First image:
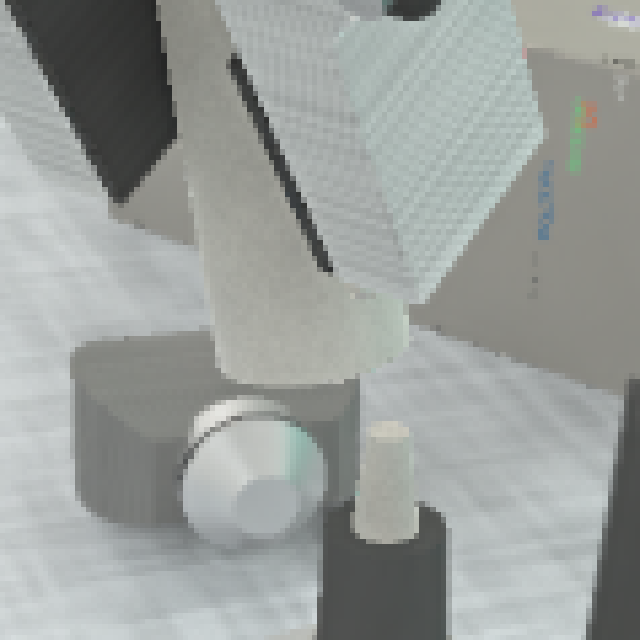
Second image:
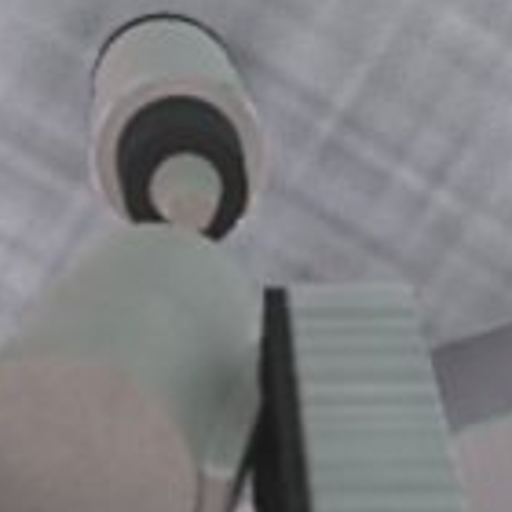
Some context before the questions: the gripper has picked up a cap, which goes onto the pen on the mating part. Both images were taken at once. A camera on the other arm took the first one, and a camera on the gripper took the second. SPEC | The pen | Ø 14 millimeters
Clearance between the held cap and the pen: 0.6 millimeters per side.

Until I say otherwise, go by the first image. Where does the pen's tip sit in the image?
(388, 431)

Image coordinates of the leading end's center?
(314, 353)

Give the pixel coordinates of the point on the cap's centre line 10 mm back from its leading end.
(299, 254)

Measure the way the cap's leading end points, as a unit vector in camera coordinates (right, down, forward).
[0.13, 0.91, 0.38]

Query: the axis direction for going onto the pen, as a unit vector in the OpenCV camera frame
[-0.03, 0.88, 0.48]

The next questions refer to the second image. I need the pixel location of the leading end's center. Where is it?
(157, 323)

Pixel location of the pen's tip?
(190, 211)

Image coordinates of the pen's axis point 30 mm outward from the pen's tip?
(207, 293)

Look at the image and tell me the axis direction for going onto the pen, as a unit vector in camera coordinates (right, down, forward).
[-0.08, -0.29, 0.95]

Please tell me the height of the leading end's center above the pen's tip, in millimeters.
11

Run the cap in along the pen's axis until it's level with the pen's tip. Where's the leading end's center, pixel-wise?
(154, 293)

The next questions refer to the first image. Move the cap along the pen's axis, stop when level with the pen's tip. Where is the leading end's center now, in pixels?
(313, 449)

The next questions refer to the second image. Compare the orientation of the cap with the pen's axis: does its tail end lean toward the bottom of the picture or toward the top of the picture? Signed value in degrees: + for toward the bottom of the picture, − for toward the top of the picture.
0

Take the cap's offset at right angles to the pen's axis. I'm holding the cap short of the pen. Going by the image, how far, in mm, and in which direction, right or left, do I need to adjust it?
3 mm, right

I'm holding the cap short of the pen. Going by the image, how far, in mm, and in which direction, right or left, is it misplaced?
3 mm, left

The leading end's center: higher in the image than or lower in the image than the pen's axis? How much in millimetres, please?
8 mm lower

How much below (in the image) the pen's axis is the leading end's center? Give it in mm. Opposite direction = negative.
8

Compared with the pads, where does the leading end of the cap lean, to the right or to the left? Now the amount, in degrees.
11 degrees right
